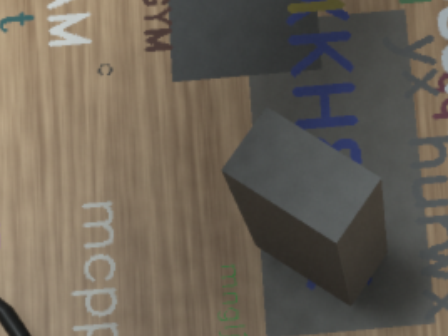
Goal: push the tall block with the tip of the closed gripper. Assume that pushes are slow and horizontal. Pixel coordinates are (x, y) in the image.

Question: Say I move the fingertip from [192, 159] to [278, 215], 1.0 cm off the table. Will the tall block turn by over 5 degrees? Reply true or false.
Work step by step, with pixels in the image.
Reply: In the image, it goes mostly right.
The center of mass is at [312, 215]. Projected to the push's height, it's at [319, 241].
The push's line passes through the center of mass.
Pushing right, through the center of mass, slides it with almost no turn.
Answer: false
